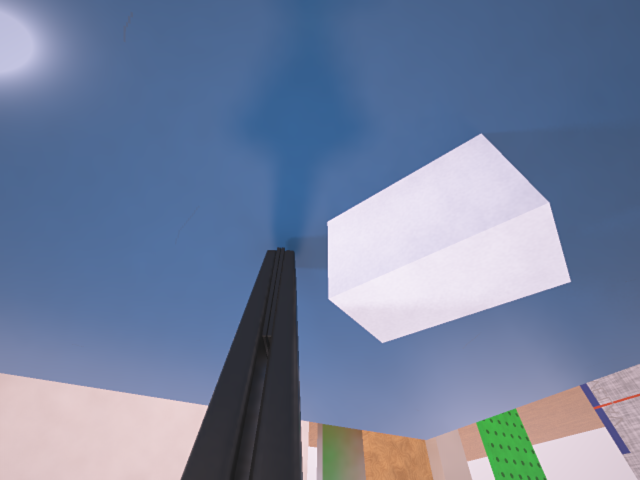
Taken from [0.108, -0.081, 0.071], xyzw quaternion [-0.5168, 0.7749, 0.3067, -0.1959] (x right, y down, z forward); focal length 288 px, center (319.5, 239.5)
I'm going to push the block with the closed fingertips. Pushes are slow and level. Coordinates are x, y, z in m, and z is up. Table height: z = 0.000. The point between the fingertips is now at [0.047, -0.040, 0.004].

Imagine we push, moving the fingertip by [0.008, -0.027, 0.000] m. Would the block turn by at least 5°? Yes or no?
Yes
